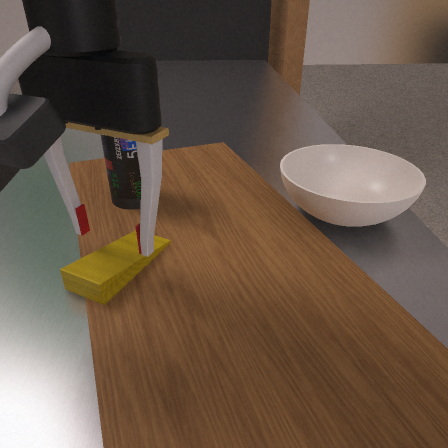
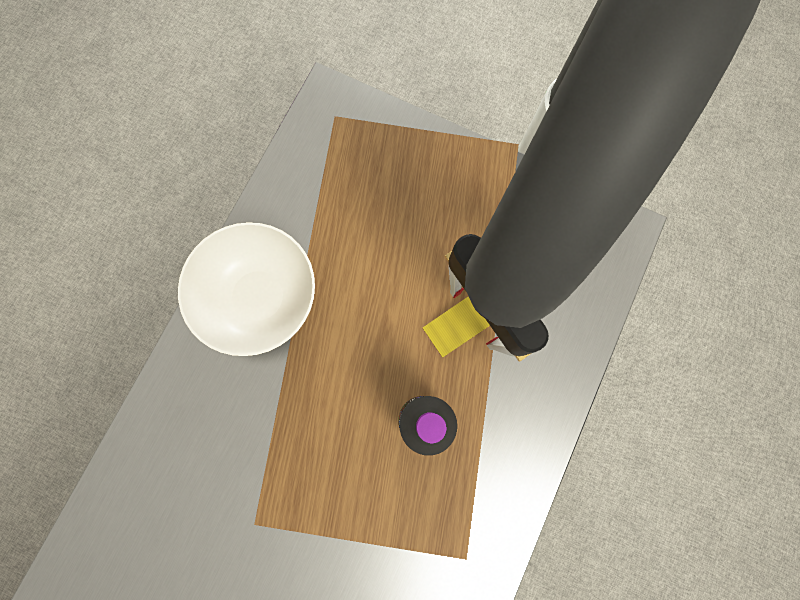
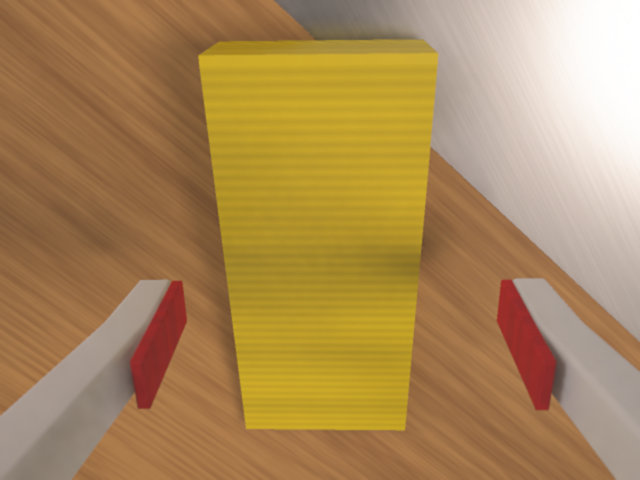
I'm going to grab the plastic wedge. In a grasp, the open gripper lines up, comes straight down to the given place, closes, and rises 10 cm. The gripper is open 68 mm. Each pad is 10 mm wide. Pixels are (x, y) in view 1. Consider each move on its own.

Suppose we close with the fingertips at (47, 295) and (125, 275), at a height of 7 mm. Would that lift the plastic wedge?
No

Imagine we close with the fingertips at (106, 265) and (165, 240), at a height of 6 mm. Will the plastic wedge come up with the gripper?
No

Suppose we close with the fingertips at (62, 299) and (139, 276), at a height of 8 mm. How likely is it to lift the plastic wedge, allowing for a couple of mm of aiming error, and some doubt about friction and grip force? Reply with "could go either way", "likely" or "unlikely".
unlikely

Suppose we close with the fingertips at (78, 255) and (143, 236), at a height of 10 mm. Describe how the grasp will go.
It slips out of the fingers as they lift.

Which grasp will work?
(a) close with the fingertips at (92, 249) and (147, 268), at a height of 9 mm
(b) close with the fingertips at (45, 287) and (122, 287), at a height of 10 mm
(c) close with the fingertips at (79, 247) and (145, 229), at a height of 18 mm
(a)

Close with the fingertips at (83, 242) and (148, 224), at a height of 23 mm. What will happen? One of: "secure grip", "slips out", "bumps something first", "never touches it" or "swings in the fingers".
never touches it

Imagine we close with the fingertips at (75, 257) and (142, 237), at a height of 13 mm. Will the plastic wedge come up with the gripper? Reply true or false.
false

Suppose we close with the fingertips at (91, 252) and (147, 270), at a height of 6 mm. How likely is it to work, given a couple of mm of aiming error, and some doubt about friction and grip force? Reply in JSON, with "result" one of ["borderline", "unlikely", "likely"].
{"result": "likely"}
